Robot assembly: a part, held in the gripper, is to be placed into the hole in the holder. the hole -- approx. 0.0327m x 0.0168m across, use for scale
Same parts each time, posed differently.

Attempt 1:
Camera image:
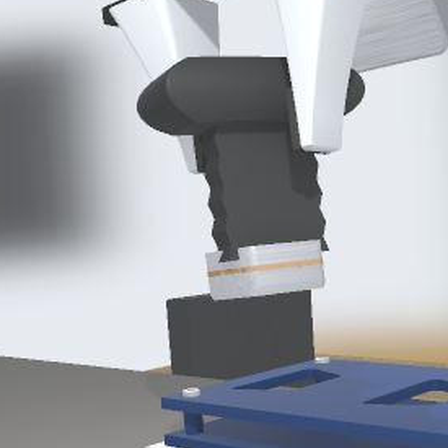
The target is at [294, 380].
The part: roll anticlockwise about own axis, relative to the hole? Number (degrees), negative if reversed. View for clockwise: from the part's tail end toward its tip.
-21
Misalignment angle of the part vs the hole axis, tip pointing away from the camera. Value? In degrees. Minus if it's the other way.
-3
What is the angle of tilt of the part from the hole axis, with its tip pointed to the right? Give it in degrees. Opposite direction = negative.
3

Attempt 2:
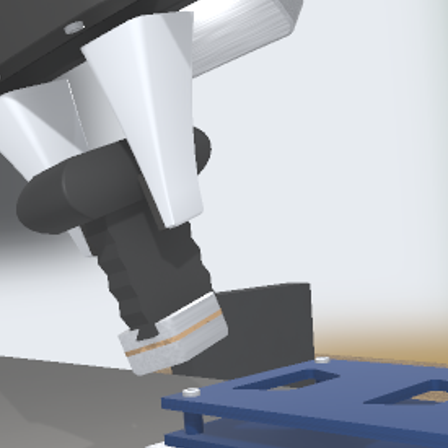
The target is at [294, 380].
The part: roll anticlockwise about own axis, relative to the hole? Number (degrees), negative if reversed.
3
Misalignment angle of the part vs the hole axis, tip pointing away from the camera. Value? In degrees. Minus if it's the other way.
5
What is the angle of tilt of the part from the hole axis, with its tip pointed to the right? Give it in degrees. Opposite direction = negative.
17

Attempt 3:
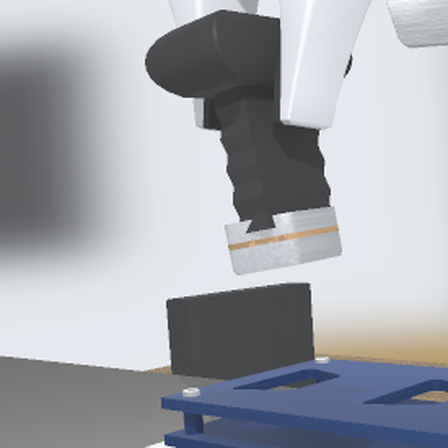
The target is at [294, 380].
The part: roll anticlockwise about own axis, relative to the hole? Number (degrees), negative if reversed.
4
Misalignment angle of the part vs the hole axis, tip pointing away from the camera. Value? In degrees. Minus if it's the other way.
-1
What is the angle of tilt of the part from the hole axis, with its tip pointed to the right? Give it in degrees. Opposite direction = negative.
7

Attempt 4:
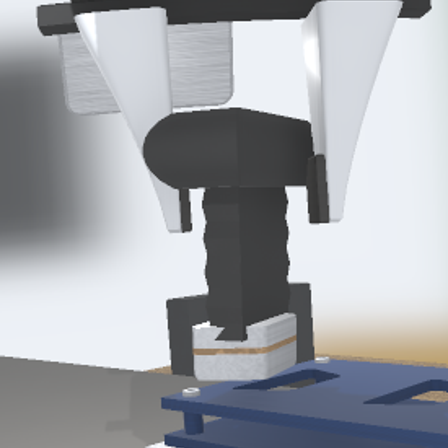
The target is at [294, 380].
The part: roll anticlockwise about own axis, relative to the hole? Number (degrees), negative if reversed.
18
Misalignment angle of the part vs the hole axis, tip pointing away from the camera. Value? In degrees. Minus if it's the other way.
2
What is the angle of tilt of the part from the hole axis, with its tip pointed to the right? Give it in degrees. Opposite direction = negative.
-2

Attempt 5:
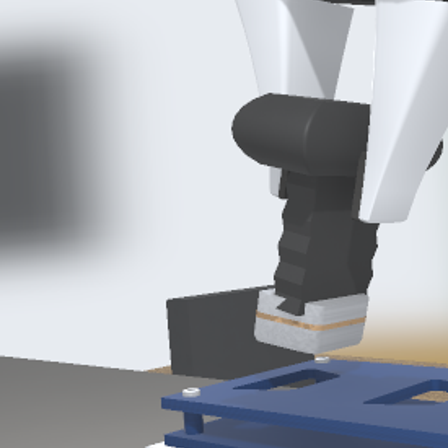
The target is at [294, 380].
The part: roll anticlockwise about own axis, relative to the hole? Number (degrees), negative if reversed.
-1
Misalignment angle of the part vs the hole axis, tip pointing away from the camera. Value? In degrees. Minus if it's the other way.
10
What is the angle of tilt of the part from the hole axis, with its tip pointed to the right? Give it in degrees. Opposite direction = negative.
-11

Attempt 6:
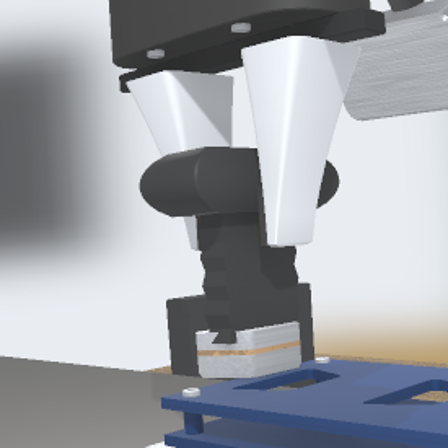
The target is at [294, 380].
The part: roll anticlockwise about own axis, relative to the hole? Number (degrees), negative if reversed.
-1
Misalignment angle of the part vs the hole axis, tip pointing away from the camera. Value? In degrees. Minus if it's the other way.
-1
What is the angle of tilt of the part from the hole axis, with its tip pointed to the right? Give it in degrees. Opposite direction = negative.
0
